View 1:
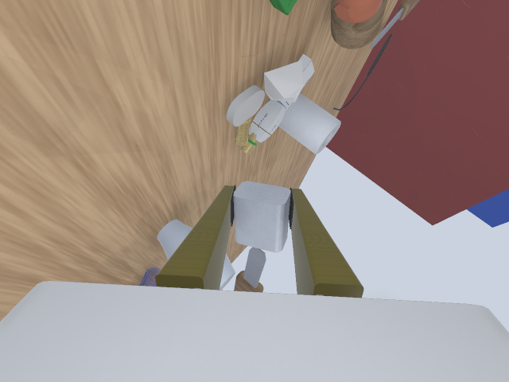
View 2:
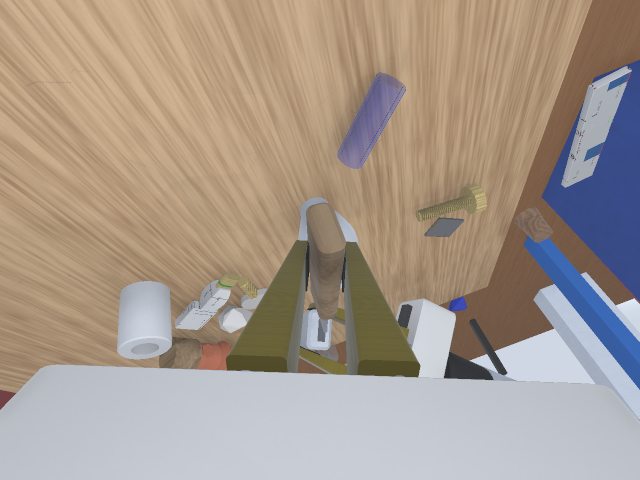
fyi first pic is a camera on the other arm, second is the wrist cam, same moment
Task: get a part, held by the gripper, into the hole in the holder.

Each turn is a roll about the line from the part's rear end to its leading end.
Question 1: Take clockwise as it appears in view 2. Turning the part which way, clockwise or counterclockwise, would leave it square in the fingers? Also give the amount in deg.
Clockwise, 19.1°

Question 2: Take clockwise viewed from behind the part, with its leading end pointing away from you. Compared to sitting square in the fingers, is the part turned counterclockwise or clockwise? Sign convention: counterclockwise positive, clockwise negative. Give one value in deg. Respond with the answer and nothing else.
19.1

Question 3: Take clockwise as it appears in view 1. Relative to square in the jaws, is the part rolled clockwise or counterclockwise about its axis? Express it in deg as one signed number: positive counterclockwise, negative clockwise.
-19.1

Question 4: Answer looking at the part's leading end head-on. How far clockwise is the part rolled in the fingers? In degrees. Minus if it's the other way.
19.1
